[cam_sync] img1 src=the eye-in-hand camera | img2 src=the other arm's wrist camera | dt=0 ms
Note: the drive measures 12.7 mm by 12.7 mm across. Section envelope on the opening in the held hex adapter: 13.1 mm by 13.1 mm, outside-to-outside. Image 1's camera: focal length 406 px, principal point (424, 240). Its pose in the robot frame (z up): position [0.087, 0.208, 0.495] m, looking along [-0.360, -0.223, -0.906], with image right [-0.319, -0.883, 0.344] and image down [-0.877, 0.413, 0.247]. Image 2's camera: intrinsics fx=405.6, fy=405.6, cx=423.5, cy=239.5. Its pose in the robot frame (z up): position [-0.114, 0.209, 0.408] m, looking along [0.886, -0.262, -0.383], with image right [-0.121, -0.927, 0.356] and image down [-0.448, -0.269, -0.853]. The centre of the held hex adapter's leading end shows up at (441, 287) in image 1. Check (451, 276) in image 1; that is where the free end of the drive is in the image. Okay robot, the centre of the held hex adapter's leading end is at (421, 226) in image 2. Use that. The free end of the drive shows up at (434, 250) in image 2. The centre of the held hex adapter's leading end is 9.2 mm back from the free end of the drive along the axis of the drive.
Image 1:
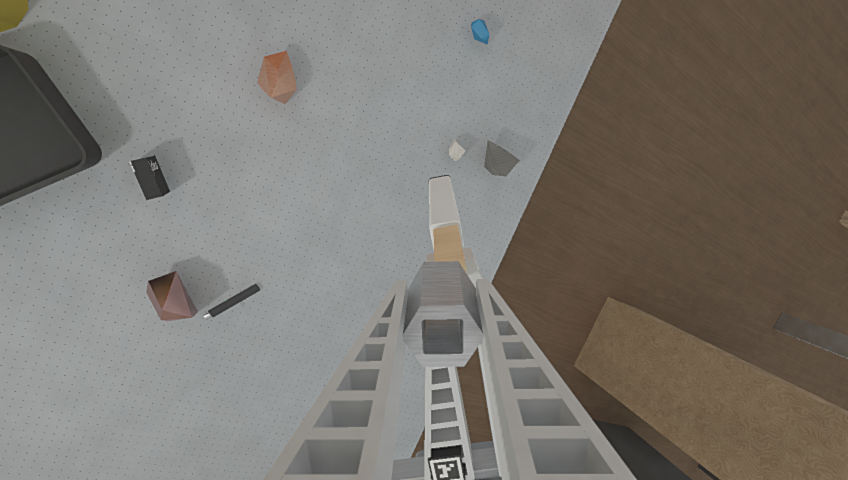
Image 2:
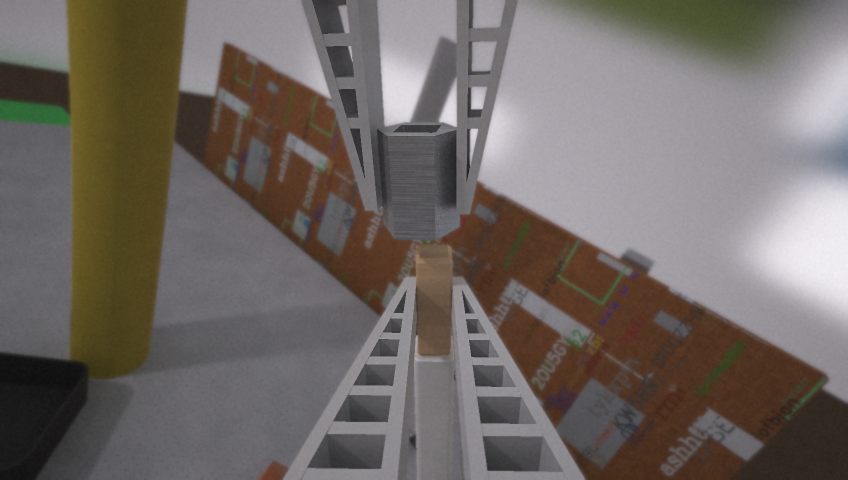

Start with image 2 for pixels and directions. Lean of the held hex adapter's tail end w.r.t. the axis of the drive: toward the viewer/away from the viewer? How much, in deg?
Away, 1°

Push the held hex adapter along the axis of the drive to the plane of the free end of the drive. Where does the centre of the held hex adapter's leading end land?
(421, 250)

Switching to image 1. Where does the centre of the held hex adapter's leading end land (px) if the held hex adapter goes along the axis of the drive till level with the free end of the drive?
(440, 276)

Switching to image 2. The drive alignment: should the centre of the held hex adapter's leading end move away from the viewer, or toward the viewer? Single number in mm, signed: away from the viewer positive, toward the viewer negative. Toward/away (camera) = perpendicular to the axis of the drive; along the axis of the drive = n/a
-0.8

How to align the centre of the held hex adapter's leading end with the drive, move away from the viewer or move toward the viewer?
Toward

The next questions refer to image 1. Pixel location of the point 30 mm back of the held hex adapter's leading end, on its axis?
(442, 332)

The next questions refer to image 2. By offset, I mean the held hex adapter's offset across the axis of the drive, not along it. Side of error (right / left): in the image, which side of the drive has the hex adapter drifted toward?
Left

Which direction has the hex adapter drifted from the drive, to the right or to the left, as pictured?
It has drifted to the left.

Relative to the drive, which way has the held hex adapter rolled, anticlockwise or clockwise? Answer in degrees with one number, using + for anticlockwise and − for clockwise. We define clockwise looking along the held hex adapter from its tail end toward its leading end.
-8

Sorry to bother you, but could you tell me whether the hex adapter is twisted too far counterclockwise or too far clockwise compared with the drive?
Clockwise

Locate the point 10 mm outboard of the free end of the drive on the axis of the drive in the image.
(434, 225)

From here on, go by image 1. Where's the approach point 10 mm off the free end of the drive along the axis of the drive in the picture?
(453, 288)

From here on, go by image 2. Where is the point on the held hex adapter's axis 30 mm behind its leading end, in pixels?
(418, 137)

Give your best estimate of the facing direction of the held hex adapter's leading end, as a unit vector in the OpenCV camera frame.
[0.03, 0.90, 0.43]

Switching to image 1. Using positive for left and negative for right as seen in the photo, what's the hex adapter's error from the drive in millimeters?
+4.5 mm

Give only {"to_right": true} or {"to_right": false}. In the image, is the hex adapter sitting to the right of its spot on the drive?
{"to_right": false}
